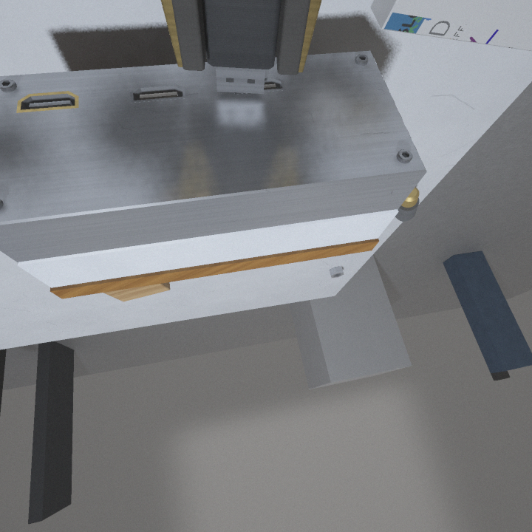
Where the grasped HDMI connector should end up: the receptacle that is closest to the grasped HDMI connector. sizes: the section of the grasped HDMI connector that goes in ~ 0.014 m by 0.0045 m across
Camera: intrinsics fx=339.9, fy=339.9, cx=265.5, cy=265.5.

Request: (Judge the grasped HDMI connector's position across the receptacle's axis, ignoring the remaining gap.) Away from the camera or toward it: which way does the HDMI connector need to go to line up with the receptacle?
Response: away

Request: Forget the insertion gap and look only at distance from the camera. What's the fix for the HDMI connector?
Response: Move it away from the camera.

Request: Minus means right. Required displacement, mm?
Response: -6 mm

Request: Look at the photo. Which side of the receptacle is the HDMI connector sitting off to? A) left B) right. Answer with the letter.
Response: A

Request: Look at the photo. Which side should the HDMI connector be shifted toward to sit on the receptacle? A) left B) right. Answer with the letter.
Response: B

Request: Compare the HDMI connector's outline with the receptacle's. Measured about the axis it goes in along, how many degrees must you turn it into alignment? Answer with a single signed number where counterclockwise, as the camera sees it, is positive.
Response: +9.7 degrees

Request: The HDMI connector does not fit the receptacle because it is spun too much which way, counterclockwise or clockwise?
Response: clockwise

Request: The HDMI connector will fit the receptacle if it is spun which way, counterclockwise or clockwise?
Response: counterclockwise
